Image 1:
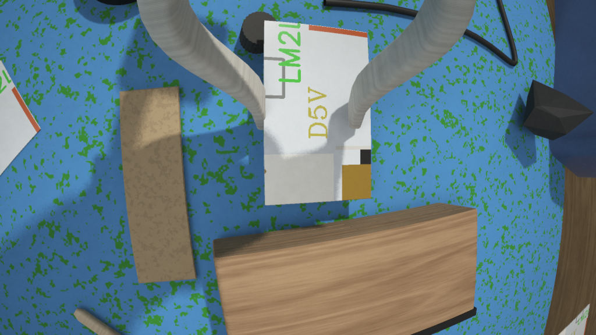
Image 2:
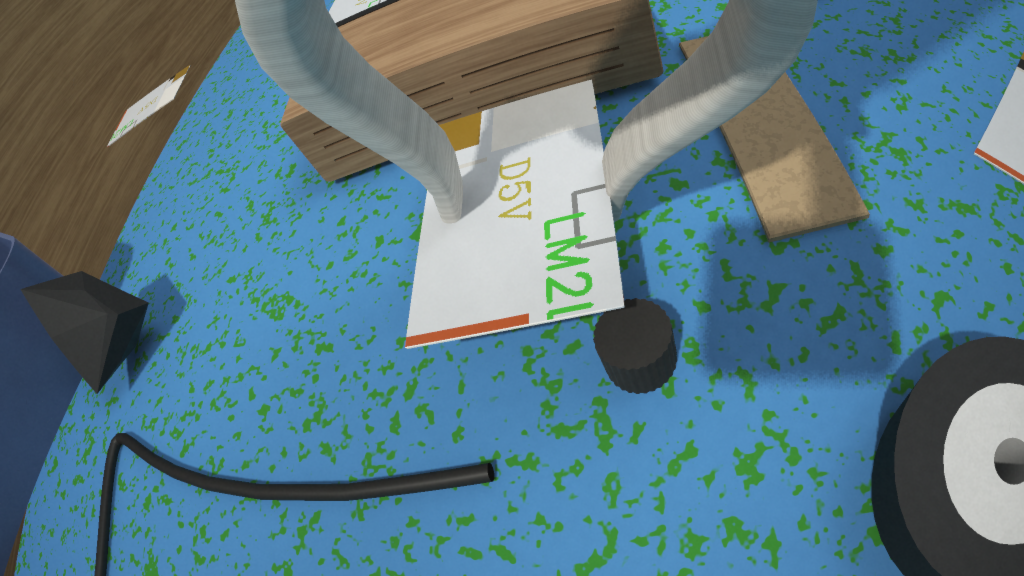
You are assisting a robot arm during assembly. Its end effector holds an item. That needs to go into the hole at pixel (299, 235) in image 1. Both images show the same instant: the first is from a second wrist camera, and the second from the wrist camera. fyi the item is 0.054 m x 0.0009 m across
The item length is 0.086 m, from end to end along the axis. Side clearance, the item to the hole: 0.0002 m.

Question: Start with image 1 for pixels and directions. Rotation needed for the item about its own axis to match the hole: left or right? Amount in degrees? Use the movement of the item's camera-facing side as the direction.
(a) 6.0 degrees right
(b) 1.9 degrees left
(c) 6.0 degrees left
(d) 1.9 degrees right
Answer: b
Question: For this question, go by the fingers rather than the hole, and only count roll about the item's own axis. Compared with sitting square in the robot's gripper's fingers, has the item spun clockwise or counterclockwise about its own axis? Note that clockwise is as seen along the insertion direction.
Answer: Counterclockwise
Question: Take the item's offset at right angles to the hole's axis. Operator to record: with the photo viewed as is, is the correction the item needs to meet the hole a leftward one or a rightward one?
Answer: Leftward
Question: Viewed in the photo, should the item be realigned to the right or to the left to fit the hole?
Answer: Left
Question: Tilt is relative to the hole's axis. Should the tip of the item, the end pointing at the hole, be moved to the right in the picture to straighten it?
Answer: Yes
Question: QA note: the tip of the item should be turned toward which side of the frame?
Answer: Right
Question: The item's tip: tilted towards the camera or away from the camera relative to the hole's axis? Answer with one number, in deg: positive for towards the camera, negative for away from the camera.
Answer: -0.7
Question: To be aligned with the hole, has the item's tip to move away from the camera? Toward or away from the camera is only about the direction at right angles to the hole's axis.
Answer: No
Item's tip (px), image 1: [320, 201]
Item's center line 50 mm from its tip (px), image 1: [319, 96]
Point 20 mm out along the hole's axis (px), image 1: [295, 193]
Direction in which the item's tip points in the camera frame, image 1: [0.01, 1.00, 0.05]
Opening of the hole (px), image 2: [543, 69]
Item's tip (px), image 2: [512, 102]
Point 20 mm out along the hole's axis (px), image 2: [550, 103]
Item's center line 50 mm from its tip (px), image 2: [510, 213]
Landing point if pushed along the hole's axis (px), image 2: [509, 78]
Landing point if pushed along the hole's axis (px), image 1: [323, 231]
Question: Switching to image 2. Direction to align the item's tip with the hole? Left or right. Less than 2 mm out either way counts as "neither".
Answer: Right
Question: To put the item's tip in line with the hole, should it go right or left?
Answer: Right
